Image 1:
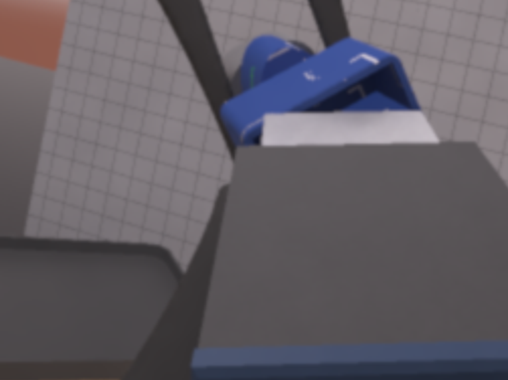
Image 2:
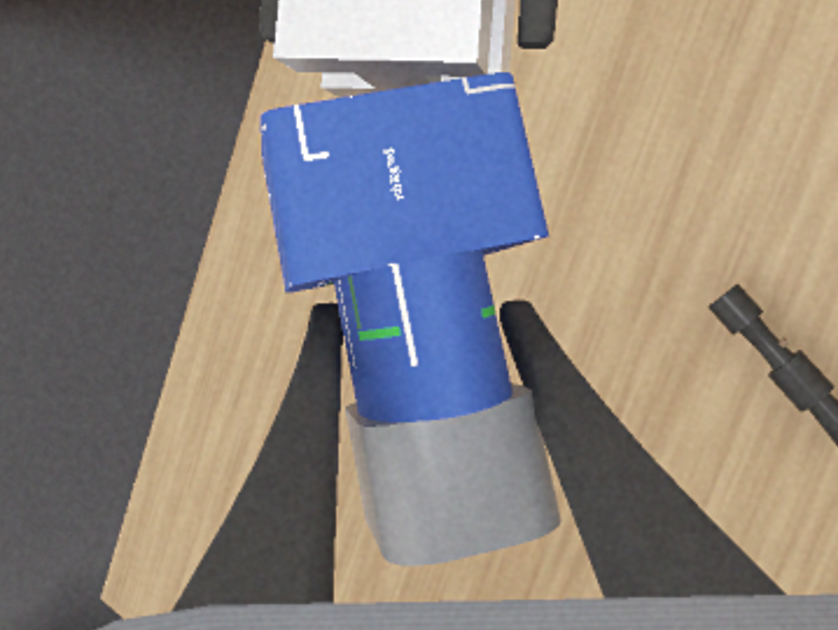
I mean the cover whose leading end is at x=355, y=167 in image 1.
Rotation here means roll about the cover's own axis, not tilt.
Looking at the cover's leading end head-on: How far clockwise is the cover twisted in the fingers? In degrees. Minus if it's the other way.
-6

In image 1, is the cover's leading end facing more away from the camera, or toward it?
toward

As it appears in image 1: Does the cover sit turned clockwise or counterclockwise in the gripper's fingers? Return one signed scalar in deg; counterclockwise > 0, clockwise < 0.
6

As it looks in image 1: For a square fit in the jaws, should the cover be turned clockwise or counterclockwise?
clockwise
